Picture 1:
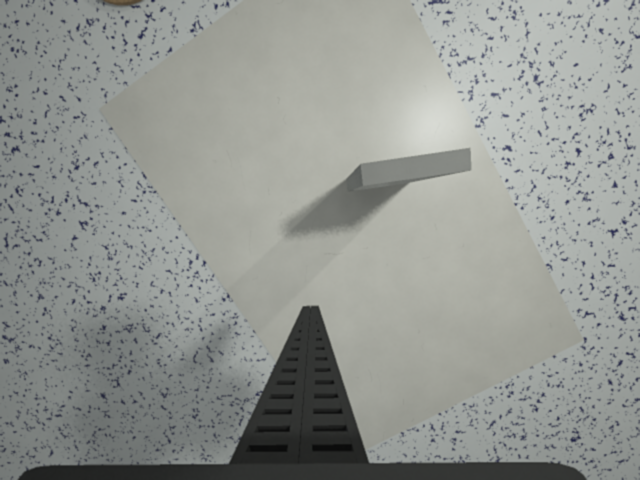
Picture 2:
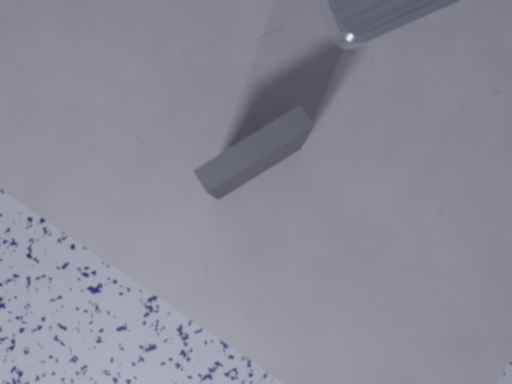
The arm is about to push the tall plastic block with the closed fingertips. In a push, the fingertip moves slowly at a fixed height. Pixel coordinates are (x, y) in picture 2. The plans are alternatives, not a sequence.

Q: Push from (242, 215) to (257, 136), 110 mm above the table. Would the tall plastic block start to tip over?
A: Yes

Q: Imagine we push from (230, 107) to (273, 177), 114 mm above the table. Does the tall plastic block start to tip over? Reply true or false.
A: true
